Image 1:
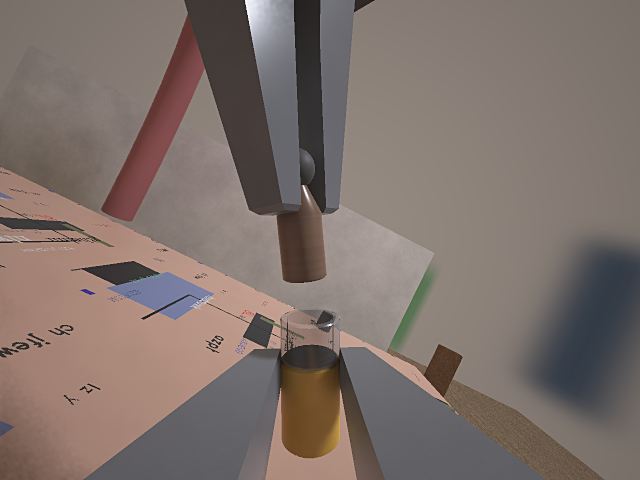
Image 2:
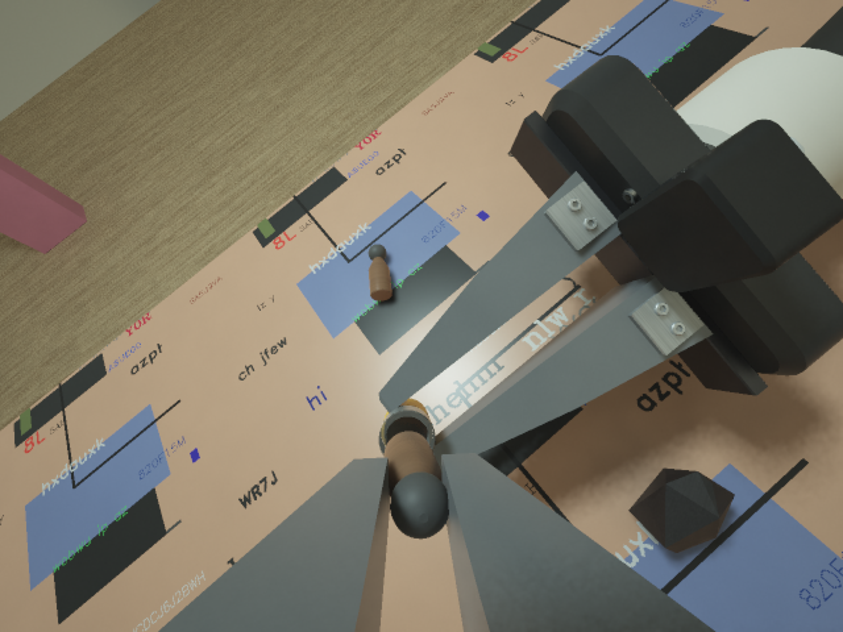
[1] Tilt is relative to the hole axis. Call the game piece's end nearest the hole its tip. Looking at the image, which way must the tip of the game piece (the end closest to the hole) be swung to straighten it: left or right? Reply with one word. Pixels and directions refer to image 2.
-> right

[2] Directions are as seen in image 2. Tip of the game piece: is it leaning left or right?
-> Left.

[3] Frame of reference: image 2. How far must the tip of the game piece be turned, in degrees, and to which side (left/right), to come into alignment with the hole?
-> 4 degrees, right

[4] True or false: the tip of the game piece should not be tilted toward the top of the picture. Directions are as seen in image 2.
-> True

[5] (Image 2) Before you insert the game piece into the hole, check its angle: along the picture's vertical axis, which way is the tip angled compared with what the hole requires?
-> Up

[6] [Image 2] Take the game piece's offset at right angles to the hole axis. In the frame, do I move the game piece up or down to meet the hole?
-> up
